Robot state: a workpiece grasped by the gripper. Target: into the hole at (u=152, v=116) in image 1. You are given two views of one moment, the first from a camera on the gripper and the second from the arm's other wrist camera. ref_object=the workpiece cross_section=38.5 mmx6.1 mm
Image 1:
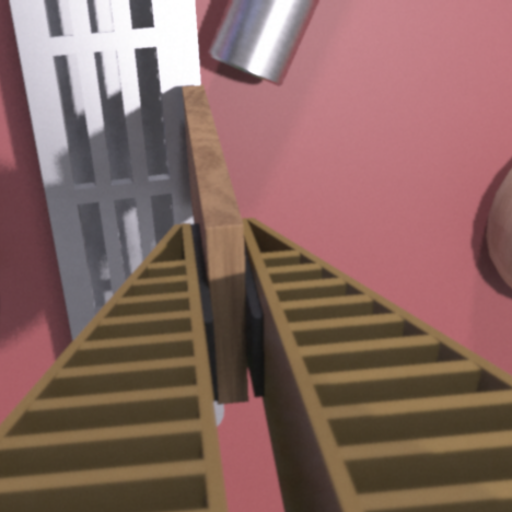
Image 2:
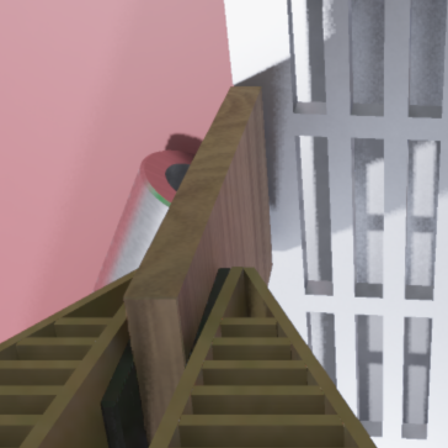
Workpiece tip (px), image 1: [197, 149]
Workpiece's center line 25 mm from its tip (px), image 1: [203, 181]
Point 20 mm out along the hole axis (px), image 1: [158, 128]
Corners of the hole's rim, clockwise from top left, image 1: [133, 48], [157, 45], [170, 178], [148, 181]
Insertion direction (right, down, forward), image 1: [-0.13, -0.39, 0.91]
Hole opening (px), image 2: [315, 220]
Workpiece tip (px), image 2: [252, 180]
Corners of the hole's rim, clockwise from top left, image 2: [294, 135], [327, 136], [333, 296], [304, 294]
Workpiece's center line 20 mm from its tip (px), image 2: [240, 218]
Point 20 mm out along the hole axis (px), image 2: [301, 272]
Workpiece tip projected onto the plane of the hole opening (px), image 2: [255, 173]
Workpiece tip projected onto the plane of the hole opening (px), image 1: [195, 147]
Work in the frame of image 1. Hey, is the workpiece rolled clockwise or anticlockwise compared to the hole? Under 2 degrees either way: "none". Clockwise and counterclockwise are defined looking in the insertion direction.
none
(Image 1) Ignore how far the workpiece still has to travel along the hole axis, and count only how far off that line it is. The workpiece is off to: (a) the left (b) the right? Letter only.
b
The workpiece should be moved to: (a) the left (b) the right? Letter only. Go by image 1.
a
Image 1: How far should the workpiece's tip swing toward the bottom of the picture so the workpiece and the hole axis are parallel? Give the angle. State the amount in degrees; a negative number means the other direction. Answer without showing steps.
8
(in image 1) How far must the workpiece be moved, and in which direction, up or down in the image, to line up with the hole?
9.6 mm up
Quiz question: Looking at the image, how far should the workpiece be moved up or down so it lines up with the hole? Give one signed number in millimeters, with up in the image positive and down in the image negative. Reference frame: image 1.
+9.6 mm
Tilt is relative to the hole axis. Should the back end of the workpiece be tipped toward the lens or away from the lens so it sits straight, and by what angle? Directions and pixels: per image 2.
Away from the lens, 9°
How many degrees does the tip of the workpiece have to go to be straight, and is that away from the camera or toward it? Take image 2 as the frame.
9°, toward the camera
